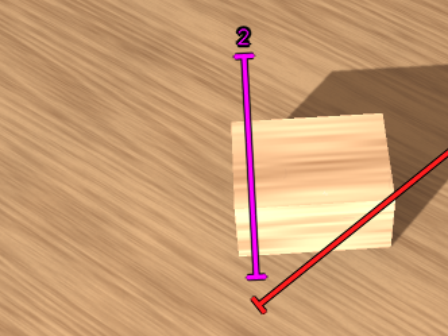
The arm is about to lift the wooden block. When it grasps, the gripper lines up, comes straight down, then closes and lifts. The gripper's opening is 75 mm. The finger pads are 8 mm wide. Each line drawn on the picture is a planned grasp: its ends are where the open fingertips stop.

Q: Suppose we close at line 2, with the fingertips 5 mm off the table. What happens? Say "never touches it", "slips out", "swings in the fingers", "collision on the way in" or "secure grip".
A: secure grip
